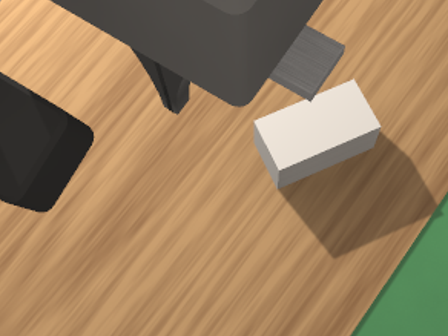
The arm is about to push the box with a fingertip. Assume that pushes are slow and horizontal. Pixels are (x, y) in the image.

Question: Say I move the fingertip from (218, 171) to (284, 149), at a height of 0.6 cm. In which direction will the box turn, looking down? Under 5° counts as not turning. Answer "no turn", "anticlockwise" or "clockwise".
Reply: no turn
